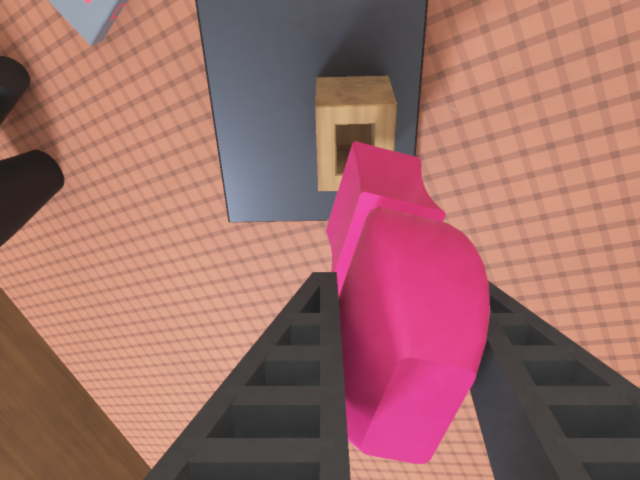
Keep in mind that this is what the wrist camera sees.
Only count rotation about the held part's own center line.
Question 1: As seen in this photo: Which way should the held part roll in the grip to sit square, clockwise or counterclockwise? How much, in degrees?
Counterclockwise, 15°

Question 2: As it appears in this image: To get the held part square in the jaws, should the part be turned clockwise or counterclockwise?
Counterclockwise
